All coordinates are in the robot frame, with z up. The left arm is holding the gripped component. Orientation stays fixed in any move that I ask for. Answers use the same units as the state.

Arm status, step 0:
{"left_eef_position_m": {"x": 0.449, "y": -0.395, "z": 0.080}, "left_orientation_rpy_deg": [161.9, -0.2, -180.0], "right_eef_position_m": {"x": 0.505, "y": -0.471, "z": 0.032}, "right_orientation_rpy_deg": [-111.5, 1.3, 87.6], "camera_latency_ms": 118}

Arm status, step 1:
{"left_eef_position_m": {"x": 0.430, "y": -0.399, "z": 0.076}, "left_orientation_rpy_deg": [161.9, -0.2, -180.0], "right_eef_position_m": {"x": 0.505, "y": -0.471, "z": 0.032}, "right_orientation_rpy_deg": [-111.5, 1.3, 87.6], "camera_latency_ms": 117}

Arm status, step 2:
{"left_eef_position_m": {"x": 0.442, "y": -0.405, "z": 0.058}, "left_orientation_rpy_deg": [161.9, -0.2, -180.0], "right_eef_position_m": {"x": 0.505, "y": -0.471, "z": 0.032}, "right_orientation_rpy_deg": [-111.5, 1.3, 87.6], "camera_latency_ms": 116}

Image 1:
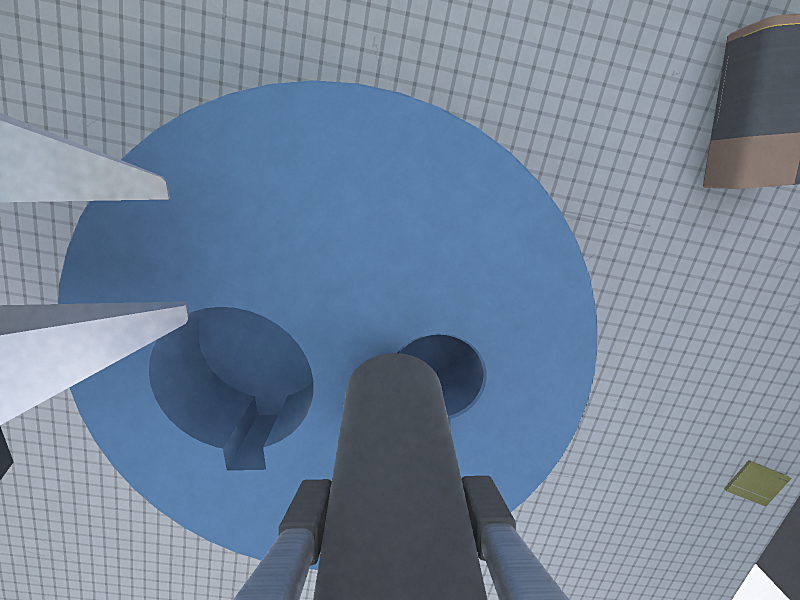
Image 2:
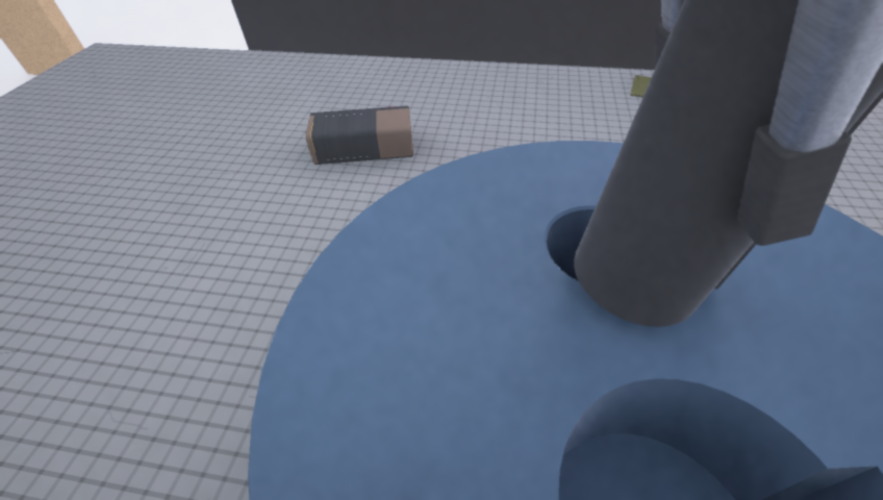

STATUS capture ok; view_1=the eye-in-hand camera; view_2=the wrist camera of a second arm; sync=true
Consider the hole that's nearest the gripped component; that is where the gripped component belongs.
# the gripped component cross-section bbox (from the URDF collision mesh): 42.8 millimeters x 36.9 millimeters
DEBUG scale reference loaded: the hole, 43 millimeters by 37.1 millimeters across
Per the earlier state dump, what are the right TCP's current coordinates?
{"x": 0.505, "y": -0.471, "z": 0.032}
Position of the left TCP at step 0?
{"x": 0.449, "y": -0.395, "z": 0.080}
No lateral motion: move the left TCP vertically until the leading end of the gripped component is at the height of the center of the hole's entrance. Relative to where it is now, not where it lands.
{"x": 0.000, "y": 0.000, "z": -0.004}
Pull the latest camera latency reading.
116 ms
